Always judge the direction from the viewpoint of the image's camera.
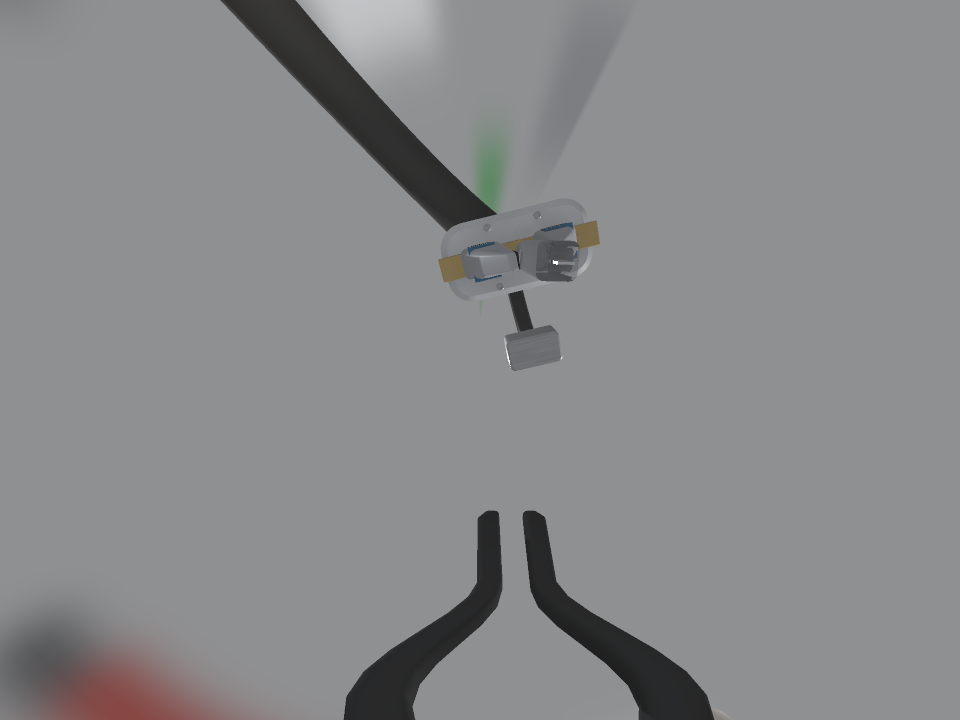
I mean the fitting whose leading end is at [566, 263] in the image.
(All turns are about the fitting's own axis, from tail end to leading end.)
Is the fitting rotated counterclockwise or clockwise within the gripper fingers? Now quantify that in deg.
Clockwise, 15°
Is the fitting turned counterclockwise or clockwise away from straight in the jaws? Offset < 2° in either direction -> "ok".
Clockwise
